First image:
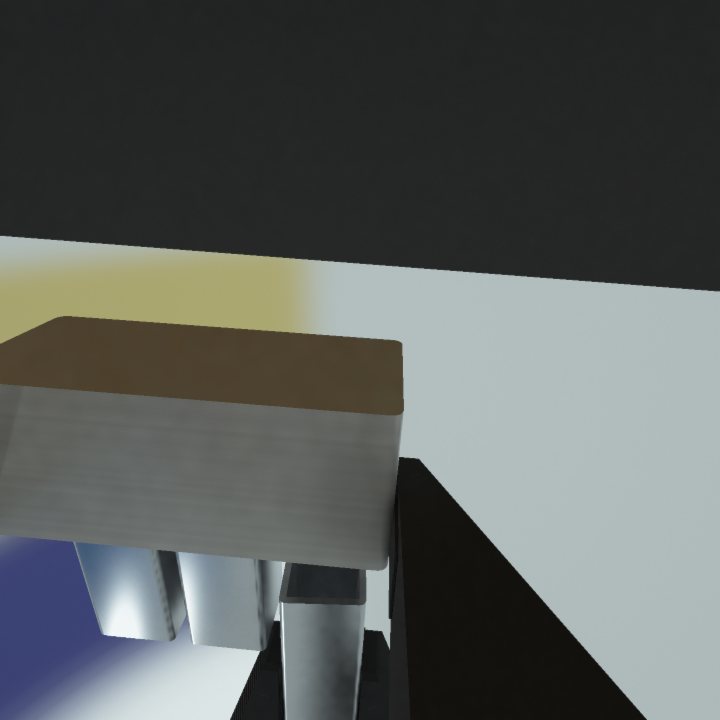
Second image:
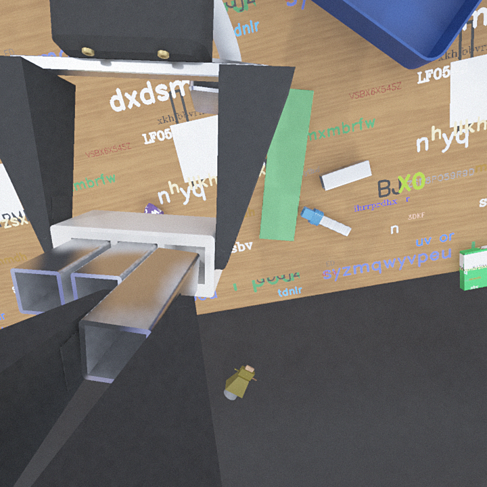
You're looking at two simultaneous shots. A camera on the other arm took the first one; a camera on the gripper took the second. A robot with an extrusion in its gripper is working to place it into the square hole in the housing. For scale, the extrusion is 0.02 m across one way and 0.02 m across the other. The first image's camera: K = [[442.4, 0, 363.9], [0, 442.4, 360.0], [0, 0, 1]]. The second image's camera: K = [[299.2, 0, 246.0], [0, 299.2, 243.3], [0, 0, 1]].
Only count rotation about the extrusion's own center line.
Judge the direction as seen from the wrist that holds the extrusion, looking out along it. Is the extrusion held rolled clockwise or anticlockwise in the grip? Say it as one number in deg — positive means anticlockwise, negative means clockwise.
-4
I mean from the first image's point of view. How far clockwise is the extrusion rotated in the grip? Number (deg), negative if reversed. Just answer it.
-4
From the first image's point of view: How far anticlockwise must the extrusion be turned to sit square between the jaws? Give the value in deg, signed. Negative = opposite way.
-4
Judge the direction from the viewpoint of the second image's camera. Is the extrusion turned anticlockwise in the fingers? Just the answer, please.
No
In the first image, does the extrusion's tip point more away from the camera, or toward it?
Toward
